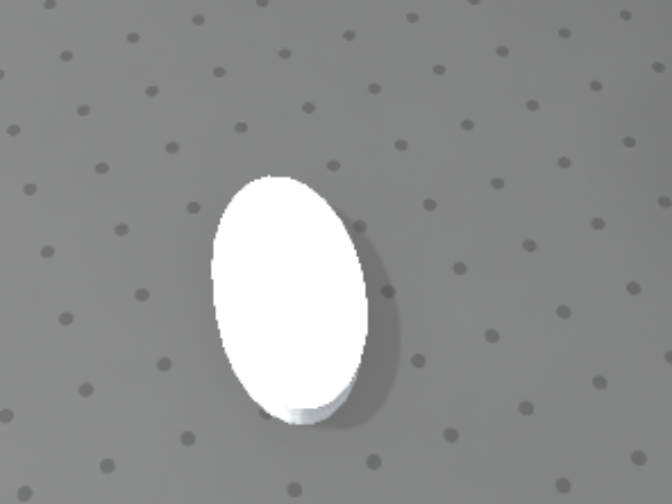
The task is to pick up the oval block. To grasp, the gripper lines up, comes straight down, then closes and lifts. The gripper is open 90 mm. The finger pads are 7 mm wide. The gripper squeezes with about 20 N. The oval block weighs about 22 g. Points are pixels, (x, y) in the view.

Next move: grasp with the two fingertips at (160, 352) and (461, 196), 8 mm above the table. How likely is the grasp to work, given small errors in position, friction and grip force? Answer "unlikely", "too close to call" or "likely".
likely
